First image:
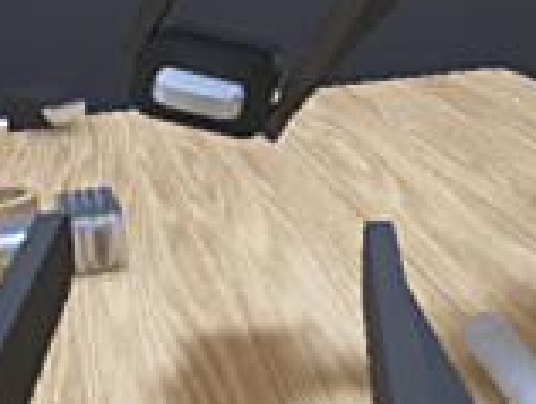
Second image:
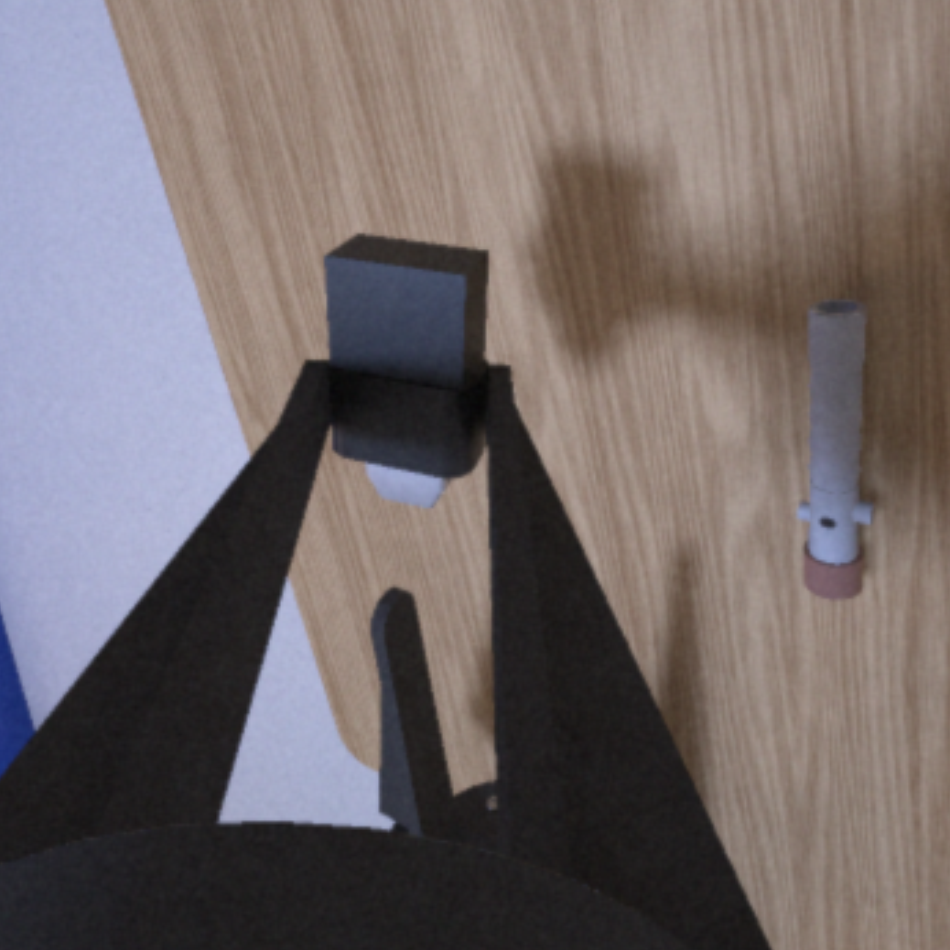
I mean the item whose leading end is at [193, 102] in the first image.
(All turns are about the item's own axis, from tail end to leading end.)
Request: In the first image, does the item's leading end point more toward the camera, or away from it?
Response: Toward

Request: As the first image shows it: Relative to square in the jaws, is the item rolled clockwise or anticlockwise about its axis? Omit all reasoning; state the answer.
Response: Anticlockwise

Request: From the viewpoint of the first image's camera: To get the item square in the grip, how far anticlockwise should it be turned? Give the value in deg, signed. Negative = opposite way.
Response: -17.8

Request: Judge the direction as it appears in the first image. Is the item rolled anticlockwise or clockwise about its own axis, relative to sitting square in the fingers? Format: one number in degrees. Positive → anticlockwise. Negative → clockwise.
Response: 17.8
